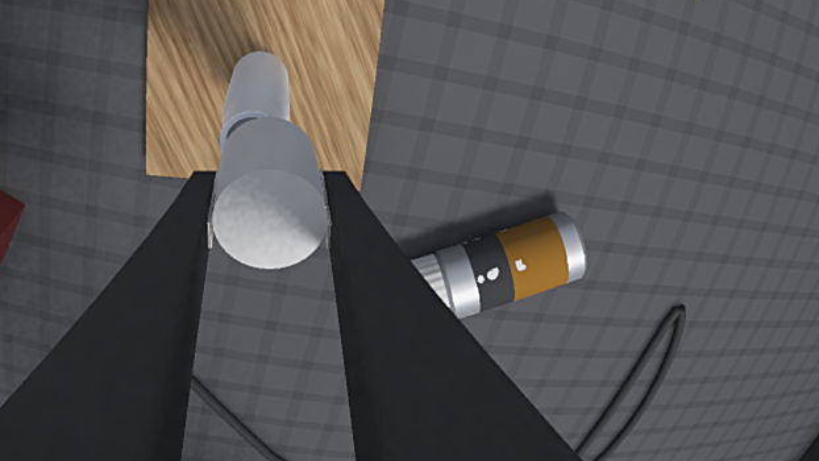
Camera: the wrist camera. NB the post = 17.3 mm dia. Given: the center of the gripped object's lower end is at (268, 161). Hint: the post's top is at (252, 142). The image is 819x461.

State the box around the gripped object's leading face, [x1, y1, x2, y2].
[221, 117, 315, 202]

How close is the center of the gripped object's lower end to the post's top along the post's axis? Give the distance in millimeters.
12 mm

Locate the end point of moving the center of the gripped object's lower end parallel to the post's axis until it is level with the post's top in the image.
(269, 143)

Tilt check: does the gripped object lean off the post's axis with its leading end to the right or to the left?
left

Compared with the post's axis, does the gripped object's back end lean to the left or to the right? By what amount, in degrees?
2 deg right

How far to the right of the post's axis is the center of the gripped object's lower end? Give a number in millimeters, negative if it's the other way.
4

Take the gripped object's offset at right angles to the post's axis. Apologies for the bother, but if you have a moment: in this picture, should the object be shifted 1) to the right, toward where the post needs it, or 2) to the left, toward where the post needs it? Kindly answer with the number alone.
2

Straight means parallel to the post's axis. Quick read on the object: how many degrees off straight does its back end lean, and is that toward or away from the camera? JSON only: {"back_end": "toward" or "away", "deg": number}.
{"back_end": "away", "deg": 2}

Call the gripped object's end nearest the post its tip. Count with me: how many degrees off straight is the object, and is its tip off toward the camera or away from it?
2 degrees, toward the camera.
